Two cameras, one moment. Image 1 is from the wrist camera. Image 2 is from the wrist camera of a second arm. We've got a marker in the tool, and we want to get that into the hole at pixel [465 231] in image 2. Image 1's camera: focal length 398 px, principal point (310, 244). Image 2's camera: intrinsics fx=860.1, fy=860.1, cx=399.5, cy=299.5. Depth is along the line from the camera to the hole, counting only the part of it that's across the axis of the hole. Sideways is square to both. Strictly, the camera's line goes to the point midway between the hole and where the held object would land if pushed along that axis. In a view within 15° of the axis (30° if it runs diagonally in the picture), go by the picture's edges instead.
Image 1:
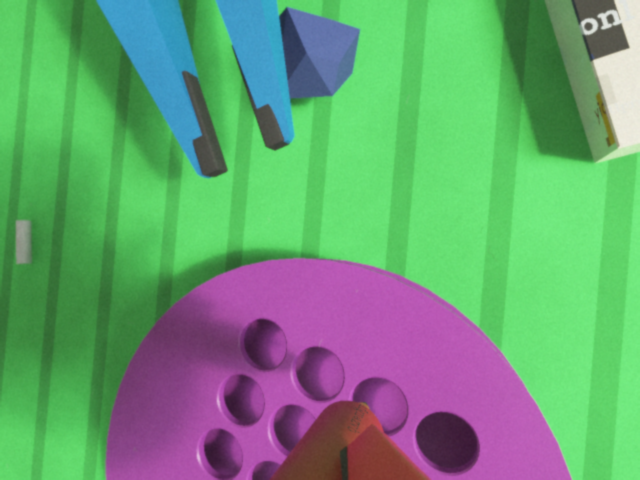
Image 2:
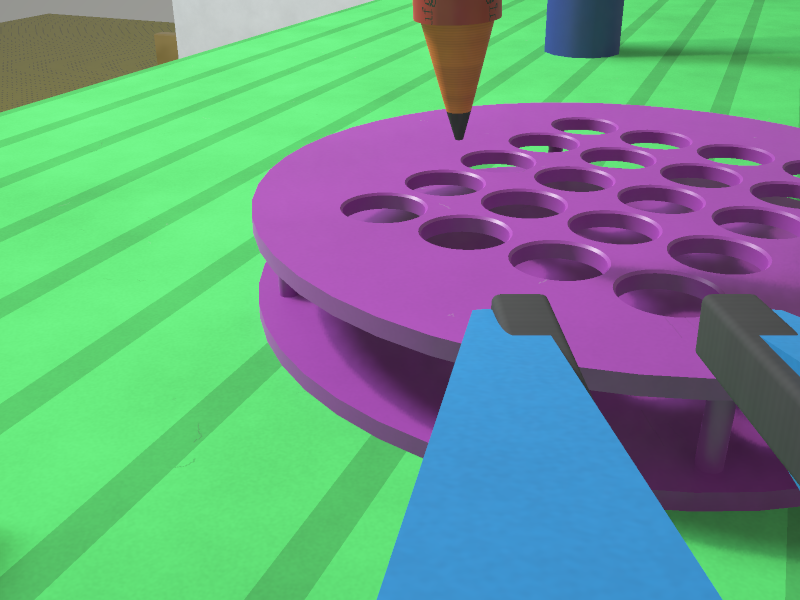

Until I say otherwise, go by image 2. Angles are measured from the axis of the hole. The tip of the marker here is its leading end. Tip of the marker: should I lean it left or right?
Left.
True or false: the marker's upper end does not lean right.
true
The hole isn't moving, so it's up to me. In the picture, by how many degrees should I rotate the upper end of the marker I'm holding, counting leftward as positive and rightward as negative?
-2°
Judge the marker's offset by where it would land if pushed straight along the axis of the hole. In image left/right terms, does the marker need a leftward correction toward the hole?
No
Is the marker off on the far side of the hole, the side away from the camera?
No
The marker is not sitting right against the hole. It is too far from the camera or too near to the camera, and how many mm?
Too near to the camera, by 8.5 mm.
